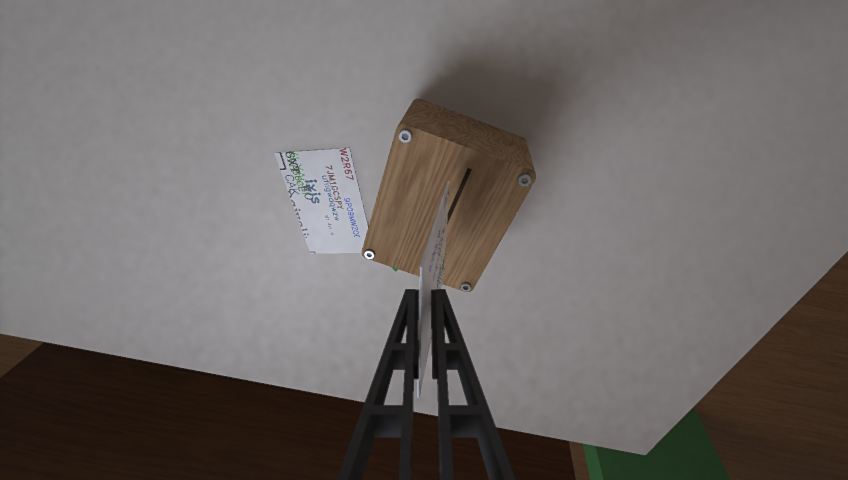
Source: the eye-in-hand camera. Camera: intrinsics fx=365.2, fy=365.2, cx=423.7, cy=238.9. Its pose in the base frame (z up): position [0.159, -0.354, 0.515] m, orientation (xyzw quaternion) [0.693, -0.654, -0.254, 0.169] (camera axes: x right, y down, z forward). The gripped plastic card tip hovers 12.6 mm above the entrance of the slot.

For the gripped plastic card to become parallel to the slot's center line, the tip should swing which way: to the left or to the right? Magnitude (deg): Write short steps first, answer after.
Tip at [445, 230]
50 mm back along its center line: [433, 279]
If it were straight, that would be at [436, 295]
The difference has a component of 4.3 px to the left
At about 2.41 px/mm, that's 4.3 / 2.41 = 1.8 mm
Its back end leans asin(1.8 / 50) = 2° that way, so its tip points to the right
Answer: Left, 2°
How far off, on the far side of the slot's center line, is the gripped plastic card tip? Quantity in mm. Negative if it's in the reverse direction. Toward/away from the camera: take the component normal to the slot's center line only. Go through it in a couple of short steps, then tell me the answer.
Tip at [445, 230], slot at [450, 212]
Gap along the axis ≈ 12.6 mm
Pushed straight in, it lands at [447, 217]
Its miss has a component of 6.2 px further from the camera
Scale that way ≈ 1.54 px/mm
Offset = 6.2 / 1.54 = 4.0 mm
Answer: 4.0
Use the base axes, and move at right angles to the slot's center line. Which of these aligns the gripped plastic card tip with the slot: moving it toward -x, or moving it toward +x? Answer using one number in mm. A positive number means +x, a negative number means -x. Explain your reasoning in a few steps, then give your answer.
Move to the right ≈ 1.1 mm, along [-0.07, -1.00, 0.00]
Move further from the camera ≈ -4.0 mm, along [-1.00, 0.07, 0.00]
x: 1.1 × -0.07 + -4.0 × -1.0 = 3.9 mm
Answer: 3.9
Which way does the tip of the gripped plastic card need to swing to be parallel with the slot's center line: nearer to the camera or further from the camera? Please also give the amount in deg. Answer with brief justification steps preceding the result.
If it were straight, the gripped plastic card would be seen about 34° from end-on
It's seen about 25° from end-on
Its back end leans 34 - 25 = 9° nearer to the camera, so its tip points further from the camera
Answer: Nearer, 9°
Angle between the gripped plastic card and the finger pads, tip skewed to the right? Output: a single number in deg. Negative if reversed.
9
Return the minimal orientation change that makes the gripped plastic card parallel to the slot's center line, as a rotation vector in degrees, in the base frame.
[1, -9, 0]
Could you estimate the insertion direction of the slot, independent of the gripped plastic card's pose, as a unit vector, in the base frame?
[0.00, 0.00, -1.00]
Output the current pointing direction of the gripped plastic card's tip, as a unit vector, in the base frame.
[-0.15, -0.02, -0.99]
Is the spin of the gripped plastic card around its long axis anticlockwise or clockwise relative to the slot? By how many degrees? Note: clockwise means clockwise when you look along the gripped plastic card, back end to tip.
Anticlockwise, 18°
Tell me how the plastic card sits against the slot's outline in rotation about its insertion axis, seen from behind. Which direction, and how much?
Counterclockwise, 18 degrees
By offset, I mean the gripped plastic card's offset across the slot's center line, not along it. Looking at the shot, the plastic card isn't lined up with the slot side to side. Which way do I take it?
Right
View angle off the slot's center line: 31°
